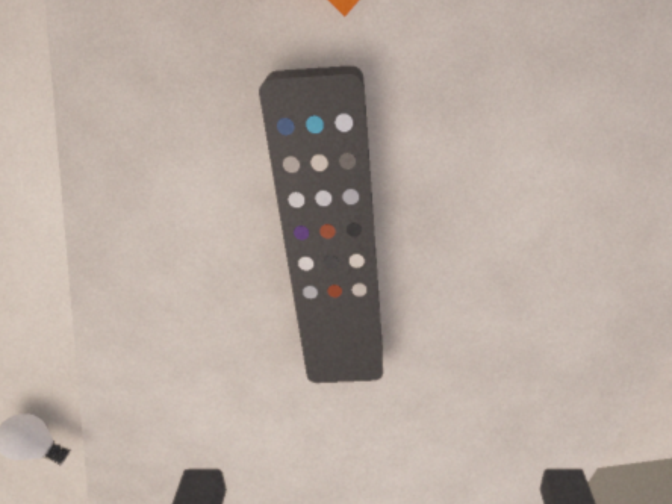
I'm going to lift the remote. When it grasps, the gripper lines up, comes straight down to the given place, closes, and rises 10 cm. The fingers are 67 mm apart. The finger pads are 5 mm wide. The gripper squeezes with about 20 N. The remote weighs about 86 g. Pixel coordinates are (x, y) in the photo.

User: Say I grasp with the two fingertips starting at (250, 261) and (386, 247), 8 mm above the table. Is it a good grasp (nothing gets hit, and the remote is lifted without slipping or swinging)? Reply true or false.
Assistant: true
